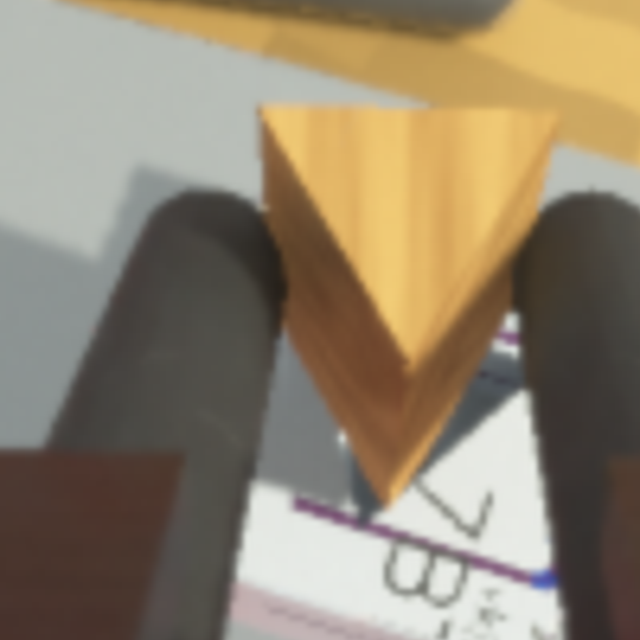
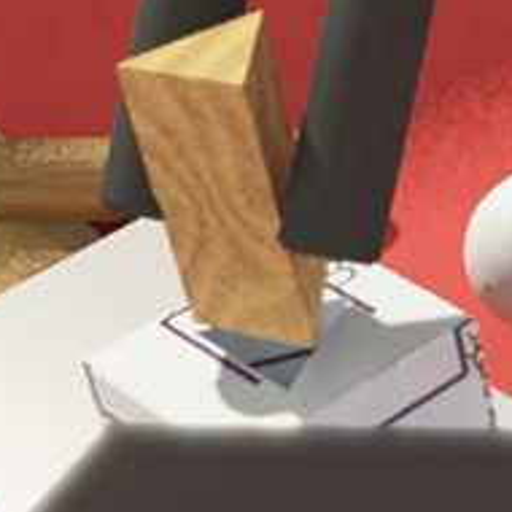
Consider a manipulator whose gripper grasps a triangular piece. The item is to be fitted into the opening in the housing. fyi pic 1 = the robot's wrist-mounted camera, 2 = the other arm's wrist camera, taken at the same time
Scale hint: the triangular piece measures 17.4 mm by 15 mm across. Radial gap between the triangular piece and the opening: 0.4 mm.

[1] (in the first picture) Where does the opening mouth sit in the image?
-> (406, 394)
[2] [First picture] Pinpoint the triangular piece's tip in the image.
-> (390, 377)
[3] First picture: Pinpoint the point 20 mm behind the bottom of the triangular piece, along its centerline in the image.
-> (400, 278)
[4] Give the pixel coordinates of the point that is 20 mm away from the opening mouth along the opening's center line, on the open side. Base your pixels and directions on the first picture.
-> (408, 295)
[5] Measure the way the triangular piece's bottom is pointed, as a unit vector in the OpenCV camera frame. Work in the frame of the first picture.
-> [0.06, 0.34, 0.94]
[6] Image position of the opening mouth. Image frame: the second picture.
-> (277, 338)
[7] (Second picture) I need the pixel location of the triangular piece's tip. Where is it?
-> (279, 311)
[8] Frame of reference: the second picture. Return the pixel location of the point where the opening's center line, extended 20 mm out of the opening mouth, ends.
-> (239, 194)
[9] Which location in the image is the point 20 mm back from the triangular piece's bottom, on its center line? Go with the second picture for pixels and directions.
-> (237, 162)
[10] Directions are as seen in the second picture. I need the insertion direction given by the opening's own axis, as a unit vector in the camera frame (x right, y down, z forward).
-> [0.10, 0.82, 0.56]
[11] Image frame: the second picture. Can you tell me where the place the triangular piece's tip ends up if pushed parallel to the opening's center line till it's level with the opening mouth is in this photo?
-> (286, 340)
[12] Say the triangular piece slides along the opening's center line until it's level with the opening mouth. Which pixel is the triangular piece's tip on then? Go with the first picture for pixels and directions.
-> (390, 395)
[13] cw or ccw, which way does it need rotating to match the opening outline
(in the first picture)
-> cw
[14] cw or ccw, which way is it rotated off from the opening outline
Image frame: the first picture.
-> ccw
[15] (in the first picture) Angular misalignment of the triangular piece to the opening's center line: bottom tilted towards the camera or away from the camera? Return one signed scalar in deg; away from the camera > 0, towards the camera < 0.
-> +1
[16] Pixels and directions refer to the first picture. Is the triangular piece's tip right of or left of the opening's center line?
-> Left
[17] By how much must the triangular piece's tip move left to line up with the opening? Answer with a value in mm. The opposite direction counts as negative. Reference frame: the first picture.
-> -1.2
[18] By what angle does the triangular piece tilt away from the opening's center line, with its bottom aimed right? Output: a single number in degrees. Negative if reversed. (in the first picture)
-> -2
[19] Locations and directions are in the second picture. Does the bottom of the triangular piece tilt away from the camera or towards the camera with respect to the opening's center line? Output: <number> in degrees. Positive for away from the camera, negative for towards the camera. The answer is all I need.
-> -2
